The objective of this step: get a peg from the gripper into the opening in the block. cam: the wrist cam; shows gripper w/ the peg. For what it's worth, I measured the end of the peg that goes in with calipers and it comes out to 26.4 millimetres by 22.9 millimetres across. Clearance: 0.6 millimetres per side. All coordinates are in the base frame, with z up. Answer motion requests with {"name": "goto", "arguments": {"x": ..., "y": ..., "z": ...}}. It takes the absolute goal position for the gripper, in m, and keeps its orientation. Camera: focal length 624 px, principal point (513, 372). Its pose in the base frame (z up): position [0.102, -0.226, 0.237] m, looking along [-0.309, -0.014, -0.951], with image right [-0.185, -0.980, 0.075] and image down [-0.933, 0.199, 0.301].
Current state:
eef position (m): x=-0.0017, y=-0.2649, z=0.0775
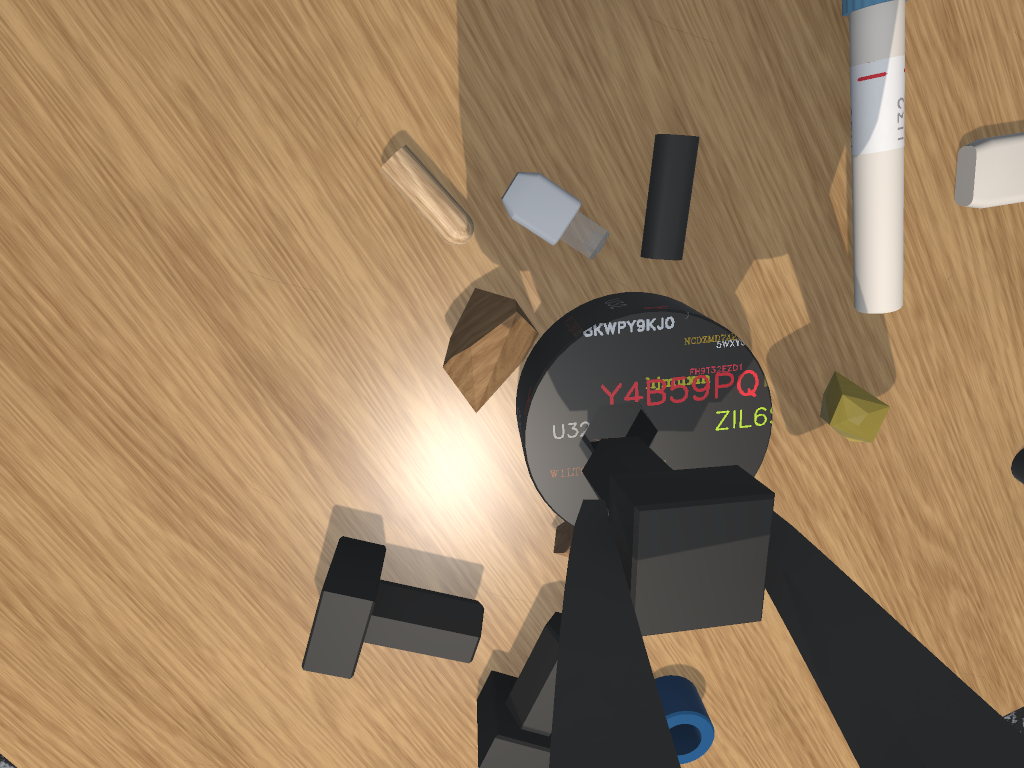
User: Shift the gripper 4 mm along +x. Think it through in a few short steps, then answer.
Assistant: Now at x=-0.0017, y=-0.2649, z=0.0775
Move by x=0.0040, y=0.0000, z=0.0000
x: -0.0017 + 0.0040 = 0.0023
y: -0.2649 + 0.0000 = -0.2649
z: 0.0775 + 0.0000 = 0.0775
So: {"name": "goto", "arguments": {"x": 0.0023, "y": -0.2649, "z": 0.0775}}
